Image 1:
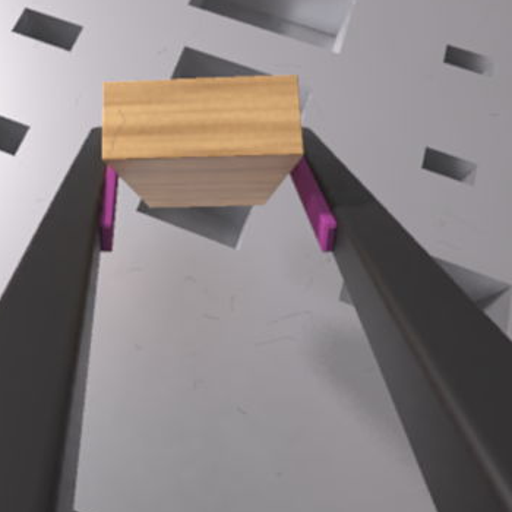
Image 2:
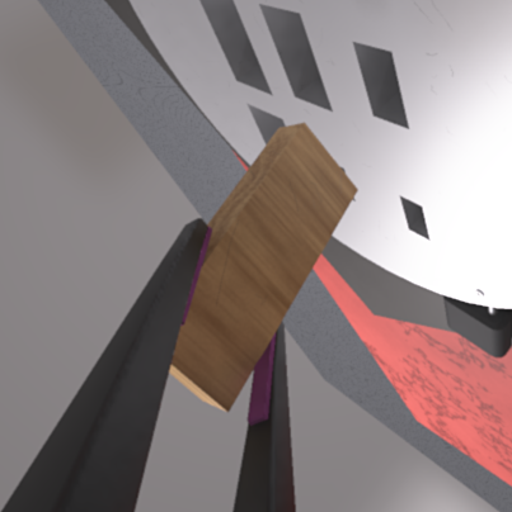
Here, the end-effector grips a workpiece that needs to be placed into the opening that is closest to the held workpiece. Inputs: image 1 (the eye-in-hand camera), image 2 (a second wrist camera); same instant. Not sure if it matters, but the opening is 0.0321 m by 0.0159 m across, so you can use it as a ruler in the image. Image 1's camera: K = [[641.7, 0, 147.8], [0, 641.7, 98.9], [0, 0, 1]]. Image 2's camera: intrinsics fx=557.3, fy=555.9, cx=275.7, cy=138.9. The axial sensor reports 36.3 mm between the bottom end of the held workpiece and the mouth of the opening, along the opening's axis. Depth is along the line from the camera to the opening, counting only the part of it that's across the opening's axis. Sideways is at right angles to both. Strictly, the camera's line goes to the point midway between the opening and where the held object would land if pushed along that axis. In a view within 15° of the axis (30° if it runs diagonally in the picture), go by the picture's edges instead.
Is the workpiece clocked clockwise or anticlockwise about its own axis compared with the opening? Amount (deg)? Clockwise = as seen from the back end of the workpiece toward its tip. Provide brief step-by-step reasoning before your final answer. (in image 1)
Across its tip, its midline runs from [149, 184] to [263, 181]
Matched to the opening, that would run from [153, 163] to [260, 202]
So it's rolled about 21° anticlockwise
So: 21° anticlockwise
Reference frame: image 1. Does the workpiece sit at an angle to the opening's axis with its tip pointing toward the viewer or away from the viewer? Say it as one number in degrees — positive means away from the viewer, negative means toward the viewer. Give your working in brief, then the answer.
Tip at [206, 182]
50 mm back along its center line: [202, 144]
If it were straight, that would be at [231, 81]
The difference has a component of 63.4 px toward the viewer
At about 5.14 px/mm, that's 63.4 / 5.14 = 12.3 mm
Its back end leans asin(12.3 / 50) = 14° that way, so its tip points away from the viewer
So: 14
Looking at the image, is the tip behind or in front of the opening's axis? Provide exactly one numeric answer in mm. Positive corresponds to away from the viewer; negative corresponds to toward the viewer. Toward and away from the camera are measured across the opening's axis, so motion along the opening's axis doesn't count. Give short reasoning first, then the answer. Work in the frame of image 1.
Image 1: tip at [206, 182], opening at [195, 206]
Image 2: tip at [319, 158], opening at [381, 86]
Let g be the gap along the axis, d the offset away from image 1's camera, and s the offset to the right in image 1
s ≈ 1.3 mm
In image 1 it looks 6.1 mm out along the axis: 0.33 g + 0.94 d - 0.01 s = 6.1
In image 2 it looks 27.4 mm out along the axis: 0.84 g + 0.42 d - 0.34 s = 27.4
Solving: g = 36.3 mm, d = -6.2 mm
So: -6.2
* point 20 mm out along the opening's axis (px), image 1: [201, 182]
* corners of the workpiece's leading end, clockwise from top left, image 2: [279, 127], [304, 121], [358, 189], [331, 191]
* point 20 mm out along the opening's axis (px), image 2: [341, 123]
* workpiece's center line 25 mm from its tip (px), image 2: [275, 224]
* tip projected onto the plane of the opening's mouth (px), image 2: [395, 86]
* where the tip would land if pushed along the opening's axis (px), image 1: [195, 227]
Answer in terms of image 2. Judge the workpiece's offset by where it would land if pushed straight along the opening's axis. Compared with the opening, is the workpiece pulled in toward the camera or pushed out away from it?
Pulled in
